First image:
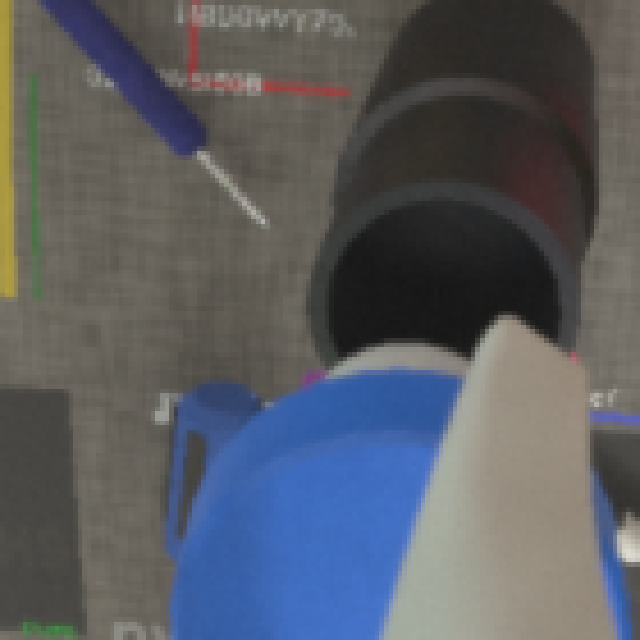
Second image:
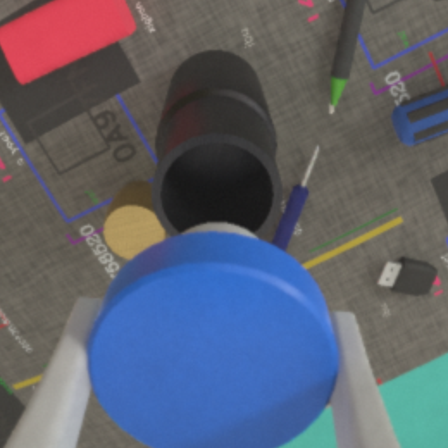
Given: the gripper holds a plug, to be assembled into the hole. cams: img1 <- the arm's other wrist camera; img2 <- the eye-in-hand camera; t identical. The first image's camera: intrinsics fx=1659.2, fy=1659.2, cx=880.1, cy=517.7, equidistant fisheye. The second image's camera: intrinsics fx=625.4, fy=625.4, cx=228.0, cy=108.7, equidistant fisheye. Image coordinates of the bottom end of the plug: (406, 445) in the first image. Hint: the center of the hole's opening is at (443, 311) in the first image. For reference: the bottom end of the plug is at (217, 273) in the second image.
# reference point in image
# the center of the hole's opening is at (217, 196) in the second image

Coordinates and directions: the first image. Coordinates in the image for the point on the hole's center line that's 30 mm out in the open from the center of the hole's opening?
(424, 408)

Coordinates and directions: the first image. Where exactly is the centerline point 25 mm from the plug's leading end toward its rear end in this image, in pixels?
(402, 557)

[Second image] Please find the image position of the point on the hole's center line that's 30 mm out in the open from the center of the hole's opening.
(218, 244)

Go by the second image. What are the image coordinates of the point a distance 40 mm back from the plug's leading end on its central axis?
(211, 374)

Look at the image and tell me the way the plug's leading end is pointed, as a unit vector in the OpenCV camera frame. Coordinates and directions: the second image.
[0.01, -0.22, 0.98]

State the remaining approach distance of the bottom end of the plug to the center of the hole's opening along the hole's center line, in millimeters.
41.8 mm

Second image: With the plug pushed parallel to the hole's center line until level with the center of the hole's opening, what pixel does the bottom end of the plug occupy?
(216, 200)

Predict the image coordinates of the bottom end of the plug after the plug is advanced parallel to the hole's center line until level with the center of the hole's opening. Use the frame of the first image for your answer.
(434, 305)

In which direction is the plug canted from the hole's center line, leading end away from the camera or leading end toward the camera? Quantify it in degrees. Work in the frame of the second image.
Away, 3 degrees

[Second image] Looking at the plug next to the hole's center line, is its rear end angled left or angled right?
Left

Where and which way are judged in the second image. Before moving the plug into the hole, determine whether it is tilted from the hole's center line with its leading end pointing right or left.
Right

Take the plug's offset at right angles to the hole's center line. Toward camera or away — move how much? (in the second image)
1.6 mm toward the camera.

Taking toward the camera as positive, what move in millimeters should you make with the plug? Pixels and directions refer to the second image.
1.6 mm
